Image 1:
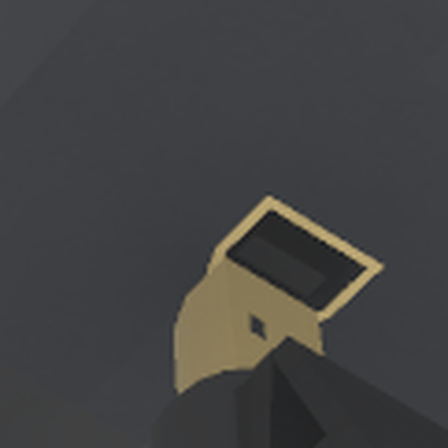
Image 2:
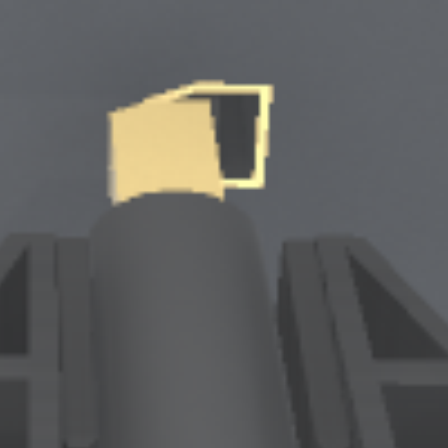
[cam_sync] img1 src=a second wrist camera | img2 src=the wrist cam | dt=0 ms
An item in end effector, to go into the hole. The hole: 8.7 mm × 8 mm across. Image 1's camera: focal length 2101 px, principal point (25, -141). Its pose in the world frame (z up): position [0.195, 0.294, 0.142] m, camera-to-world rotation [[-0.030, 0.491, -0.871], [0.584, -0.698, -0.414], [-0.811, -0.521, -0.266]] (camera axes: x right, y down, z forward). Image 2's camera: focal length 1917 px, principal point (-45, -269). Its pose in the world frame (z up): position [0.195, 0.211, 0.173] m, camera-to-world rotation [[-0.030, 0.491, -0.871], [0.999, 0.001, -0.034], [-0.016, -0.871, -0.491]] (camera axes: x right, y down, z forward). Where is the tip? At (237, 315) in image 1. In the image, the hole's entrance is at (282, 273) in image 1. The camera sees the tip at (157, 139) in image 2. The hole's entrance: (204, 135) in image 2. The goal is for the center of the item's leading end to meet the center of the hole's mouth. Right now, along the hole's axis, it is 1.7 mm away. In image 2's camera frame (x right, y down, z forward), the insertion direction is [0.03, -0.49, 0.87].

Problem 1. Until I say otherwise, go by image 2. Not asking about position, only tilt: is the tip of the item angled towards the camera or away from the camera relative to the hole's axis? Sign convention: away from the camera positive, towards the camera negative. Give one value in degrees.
0
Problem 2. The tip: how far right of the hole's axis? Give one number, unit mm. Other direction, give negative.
-4
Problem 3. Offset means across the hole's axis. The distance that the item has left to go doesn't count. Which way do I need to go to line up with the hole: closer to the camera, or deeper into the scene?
Deeper into the scene.
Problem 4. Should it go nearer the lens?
No
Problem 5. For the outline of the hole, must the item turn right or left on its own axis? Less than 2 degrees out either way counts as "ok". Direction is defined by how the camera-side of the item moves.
ok
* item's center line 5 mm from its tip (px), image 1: (242, 365)
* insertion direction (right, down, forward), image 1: [0.03, -0.49, 0.87]
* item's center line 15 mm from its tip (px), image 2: (175, 287)
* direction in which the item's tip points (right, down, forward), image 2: [0.01, -0.49, 0.87]
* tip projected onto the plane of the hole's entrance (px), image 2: (156, 124)
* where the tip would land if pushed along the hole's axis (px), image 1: (236, 299)
